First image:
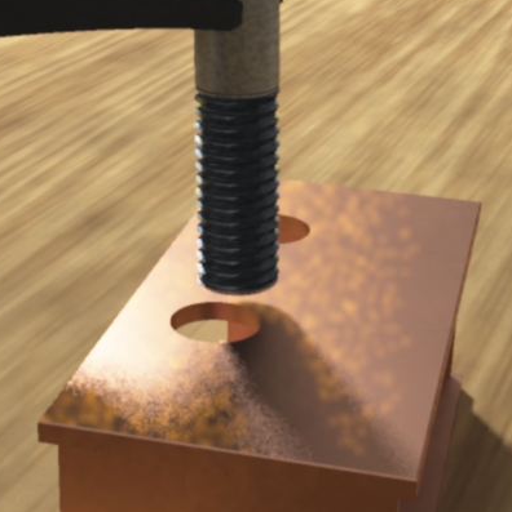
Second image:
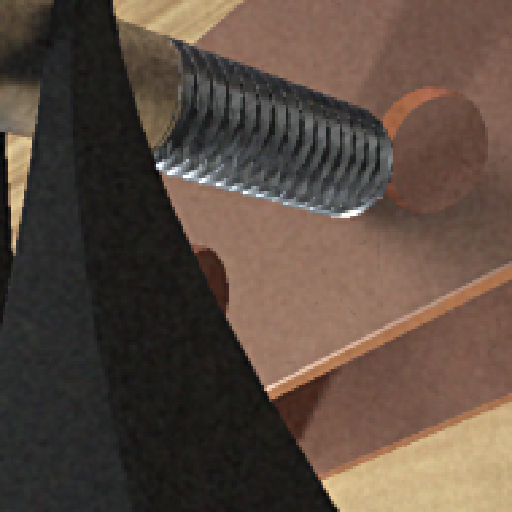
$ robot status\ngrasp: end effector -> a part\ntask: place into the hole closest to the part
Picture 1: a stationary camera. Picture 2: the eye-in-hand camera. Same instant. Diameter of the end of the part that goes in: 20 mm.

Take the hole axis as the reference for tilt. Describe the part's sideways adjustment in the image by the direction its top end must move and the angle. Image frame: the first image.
Right, 2°
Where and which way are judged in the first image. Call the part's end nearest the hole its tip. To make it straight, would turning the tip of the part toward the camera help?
No
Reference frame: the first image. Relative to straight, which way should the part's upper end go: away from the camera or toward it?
Its upper end should go toward the camera.
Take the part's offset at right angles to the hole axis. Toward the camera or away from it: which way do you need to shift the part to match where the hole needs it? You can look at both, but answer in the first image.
Toward
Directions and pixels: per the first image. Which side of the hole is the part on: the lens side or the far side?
the far side
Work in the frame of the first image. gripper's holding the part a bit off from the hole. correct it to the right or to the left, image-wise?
to the left
